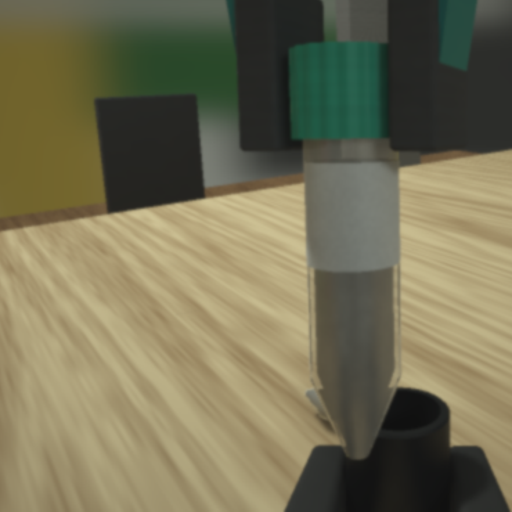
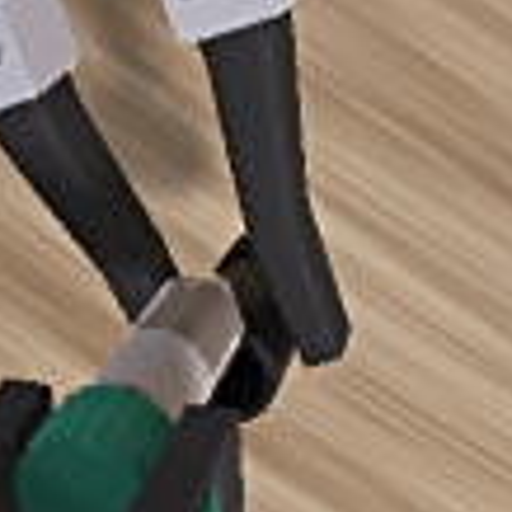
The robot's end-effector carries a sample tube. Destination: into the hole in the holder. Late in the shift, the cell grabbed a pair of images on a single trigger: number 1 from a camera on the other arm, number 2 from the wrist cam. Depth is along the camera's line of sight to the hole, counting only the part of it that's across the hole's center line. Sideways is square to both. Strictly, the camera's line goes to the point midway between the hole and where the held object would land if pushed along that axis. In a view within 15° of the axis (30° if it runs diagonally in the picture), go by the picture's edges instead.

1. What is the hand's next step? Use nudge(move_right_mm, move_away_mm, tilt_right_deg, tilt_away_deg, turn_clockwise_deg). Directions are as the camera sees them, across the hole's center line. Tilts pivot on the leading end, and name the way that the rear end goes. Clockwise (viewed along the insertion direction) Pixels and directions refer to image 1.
nudge(6.5, 14.0, 1, 0, 0)
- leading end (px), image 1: (357, 453)
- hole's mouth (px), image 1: (398, 408)
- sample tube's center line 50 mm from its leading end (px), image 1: (350, 115)
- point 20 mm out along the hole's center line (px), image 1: (398, 295)
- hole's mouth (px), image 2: (220, 375)
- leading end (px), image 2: (218, 286)
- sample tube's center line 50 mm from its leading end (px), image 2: (109, 459)
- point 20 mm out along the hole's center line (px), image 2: (182, 440)
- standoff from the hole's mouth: 0.2 mm
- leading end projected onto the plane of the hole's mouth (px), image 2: (218, 285)
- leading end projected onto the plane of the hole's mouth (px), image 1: (357, 454)
